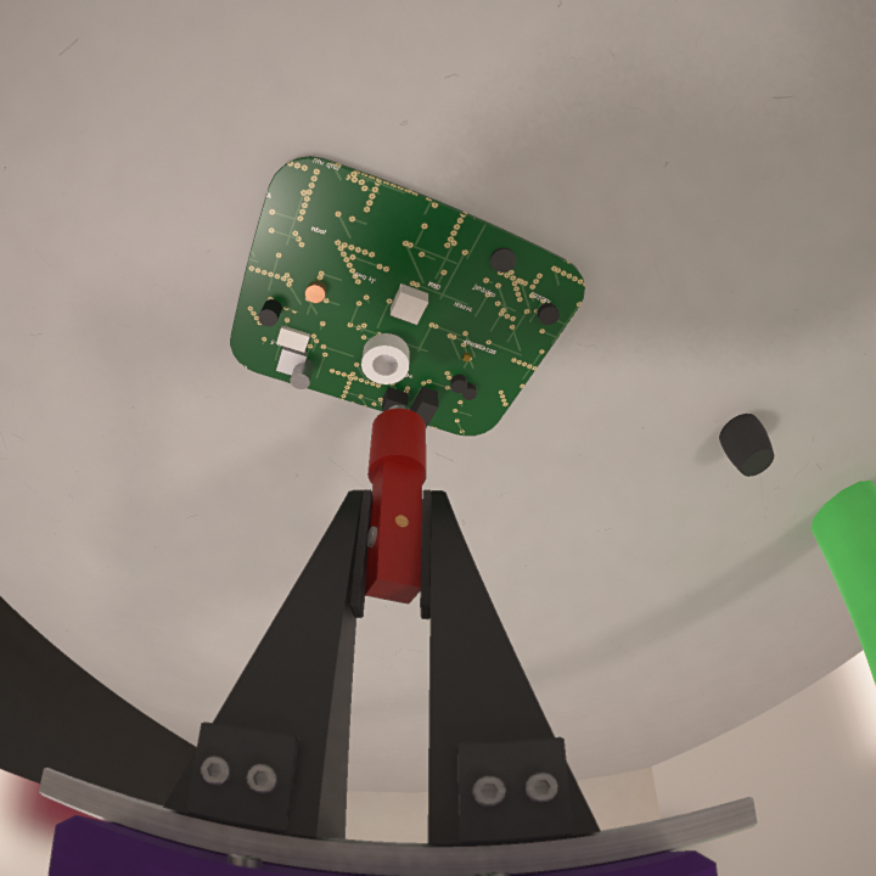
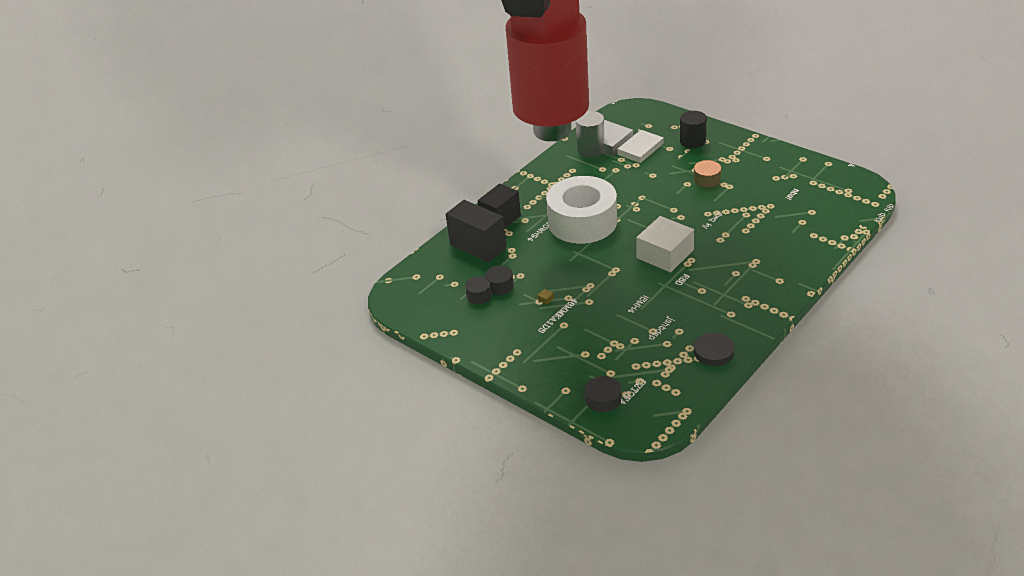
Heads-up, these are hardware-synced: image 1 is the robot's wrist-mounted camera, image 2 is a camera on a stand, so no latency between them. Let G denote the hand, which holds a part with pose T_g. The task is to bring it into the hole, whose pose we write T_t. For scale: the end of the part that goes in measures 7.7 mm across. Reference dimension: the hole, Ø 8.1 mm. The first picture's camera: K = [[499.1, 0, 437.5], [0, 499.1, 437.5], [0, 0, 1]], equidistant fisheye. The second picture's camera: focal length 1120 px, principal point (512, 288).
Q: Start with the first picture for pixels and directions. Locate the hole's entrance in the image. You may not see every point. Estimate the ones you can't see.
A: (385, 365)
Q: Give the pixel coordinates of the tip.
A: (399, 414)
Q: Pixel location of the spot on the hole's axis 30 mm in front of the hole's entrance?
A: (380, 431)
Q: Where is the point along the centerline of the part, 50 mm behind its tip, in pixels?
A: (394, 563)
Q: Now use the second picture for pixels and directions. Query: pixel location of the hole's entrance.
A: (581, 196)
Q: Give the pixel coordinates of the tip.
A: (552, 131)
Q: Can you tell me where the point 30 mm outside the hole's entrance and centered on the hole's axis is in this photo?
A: (574, 72)
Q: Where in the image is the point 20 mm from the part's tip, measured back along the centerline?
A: (546, 41)
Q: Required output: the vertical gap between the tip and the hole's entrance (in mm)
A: 19.0 mm
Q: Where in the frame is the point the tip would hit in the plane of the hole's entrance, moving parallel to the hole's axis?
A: (558, 207)
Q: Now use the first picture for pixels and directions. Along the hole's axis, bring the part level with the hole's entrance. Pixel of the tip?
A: (401, 375)
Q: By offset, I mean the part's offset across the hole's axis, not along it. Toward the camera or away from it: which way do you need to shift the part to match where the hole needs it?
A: Toward
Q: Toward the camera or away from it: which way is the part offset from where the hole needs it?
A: Away
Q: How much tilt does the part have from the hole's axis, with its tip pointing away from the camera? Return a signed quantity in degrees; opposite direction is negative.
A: 0
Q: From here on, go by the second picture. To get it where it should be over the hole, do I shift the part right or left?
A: right
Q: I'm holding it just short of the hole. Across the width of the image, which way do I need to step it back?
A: To the right.
